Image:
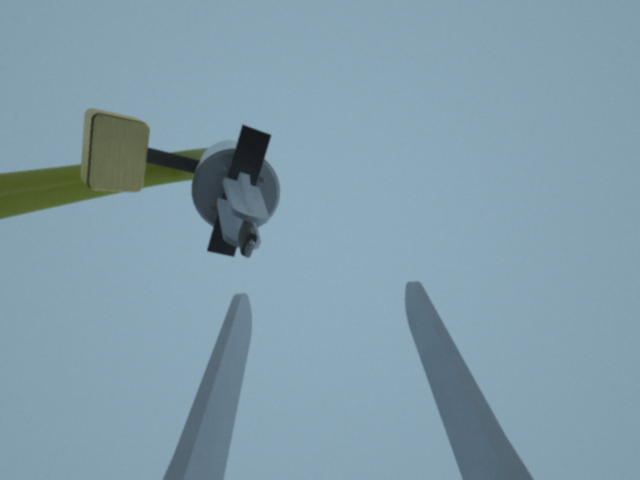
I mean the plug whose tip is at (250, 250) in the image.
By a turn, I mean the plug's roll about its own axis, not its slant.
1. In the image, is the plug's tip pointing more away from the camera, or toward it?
Toward

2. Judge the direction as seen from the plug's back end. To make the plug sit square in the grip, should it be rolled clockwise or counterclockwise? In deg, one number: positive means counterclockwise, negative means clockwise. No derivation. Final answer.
-5

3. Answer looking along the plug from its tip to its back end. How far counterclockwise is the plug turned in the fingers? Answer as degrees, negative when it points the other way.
-5
